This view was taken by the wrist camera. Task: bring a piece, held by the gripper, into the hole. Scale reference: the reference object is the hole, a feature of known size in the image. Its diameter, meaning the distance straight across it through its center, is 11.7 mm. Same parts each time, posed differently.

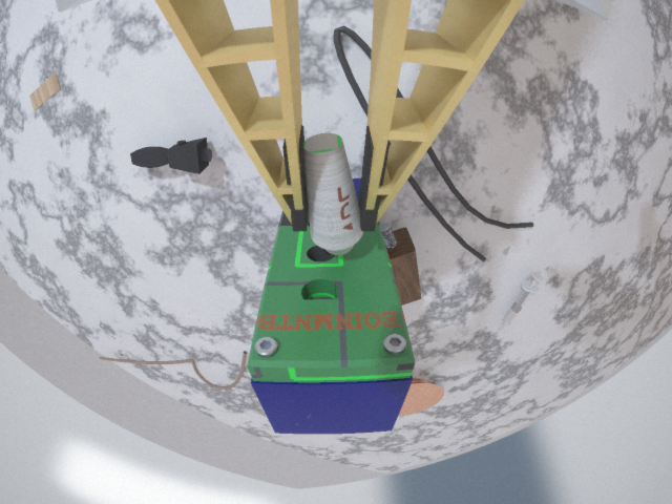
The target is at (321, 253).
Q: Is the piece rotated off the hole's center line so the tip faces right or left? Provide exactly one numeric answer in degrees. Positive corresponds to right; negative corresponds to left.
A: 6.0
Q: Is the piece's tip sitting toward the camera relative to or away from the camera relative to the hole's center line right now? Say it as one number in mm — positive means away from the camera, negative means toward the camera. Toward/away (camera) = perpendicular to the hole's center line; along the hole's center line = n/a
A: -2.7
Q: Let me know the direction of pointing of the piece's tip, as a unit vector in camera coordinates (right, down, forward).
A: [0.13, 0.64, 0.76]

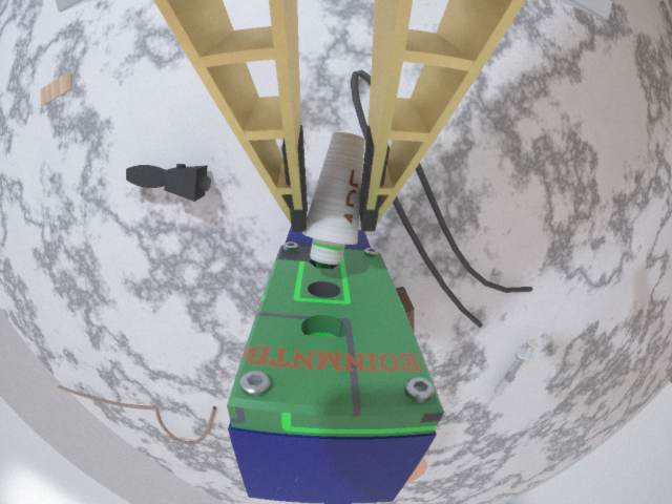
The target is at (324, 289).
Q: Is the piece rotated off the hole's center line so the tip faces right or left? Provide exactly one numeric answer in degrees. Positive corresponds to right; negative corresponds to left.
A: -5.5
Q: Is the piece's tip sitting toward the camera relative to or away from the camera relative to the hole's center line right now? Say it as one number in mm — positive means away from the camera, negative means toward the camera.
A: 6.0
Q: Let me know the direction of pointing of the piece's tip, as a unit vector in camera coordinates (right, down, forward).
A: [-0.18, 0.97, 0.17]

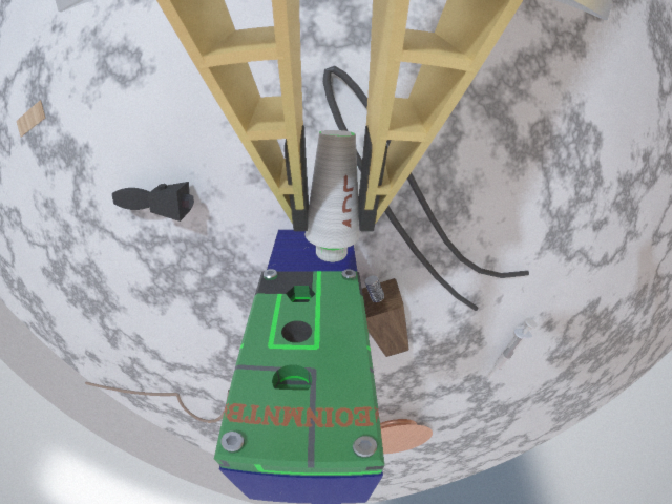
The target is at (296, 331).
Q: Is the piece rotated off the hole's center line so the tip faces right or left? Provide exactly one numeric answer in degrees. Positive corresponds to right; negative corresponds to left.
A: -2.0
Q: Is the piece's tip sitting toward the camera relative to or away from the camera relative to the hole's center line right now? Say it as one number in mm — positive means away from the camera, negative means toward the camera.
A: 15.5
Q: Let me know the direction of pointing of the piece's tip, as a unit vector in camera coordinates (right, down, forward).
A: [-0.04, 0.85, 0.52]

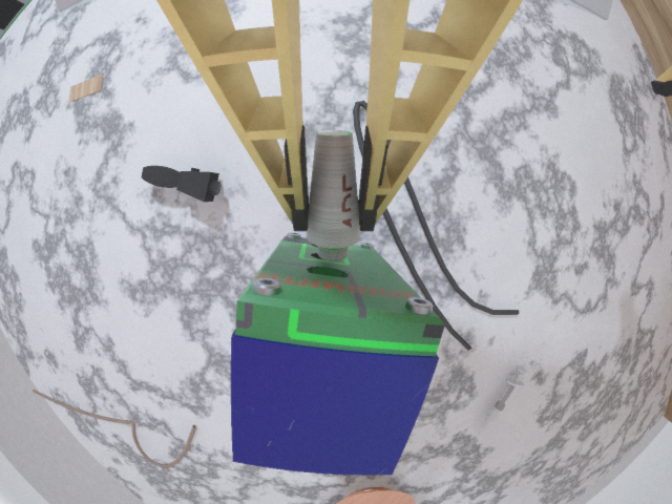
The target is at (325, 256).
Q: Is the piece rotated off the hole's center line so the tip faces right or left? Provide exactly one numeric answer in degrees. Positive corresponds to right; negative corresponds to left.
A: 7.1
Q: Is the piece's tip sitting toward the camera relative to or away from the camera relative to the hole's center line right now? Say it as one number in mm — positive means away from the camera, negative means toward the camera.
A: -2.9
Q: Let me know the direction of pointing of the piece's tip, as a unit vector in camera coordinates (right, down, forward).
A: [0.00, 0.86, 0.52]

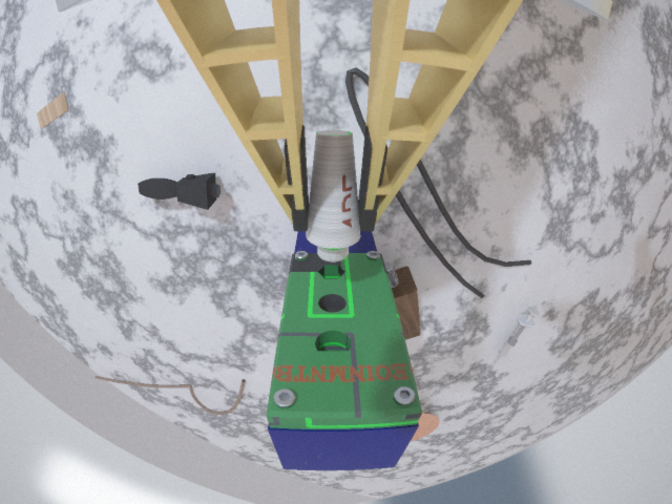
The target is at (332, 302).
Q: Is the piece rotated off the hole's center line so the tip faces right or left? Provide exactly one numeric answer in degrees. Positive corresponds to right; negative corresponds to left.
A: 0.0
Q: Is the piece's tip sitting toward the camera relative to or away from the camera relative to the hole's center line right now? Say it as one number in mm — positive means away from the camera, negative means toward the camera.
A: 0.0
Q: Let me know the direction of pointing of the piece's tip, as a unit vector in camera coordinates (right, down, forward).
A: [0.00, 0.86, 0.52]

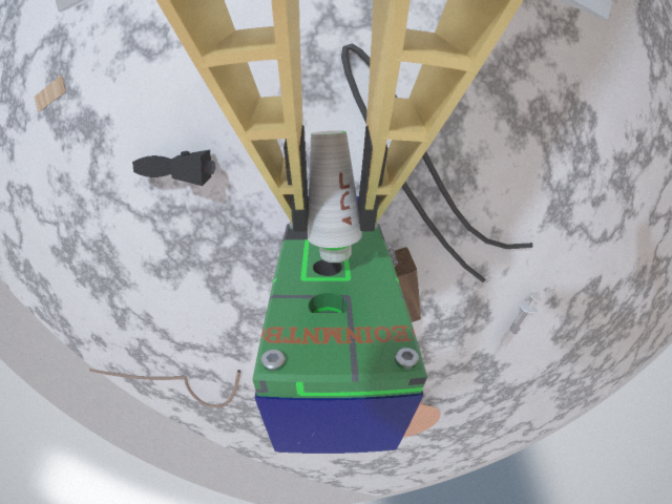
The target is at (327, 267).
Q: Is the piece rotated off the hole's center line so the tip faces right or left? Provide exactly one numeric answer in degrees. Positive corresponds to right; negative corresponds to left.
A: 3.6
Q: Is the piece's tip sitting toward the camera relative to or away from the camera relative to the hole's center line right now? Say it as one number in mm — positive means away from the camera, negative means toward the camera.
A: -3.7
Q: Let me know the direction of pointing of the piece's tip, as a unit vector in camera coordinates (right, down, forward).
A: [0.06, 0.88, 0.46]

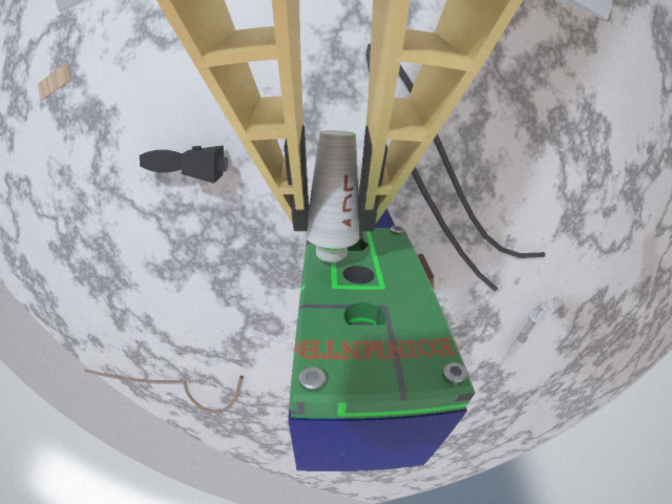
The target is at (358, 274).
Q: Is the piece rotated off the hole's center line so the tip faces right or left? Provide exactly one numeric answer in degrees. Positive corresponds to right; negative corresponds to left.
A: -0.7
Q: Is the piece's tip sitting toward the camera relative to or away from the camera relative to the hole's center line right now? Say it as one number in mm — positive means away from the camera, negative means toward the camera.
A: 4.3
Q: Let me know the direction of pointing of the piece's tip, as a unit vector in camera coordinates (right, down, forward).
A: [-0.04, 0.86, 0.50]

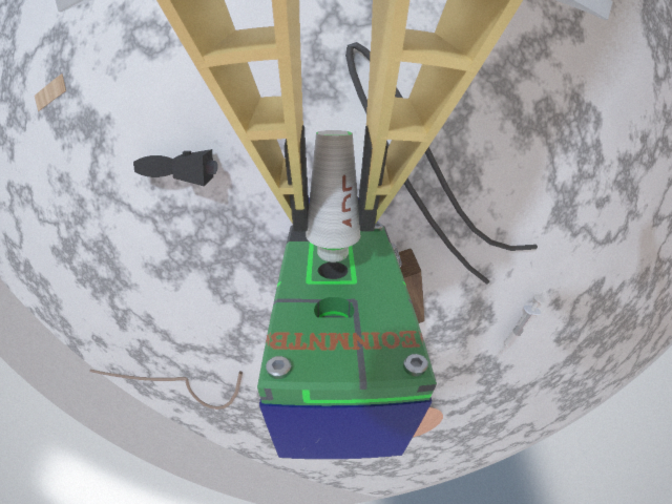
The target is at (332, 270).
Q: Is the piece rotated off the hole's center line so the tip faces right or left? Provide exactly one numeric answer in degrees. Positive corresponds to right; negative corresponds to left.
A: 0.0
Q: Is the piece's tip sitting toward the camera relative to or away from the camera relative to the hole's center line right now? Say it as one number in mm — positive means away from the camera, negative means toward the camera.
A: 0.0
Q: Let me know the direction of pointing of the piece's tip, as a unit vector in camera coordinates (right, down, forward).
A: [0.00, 0.86, 0.52]
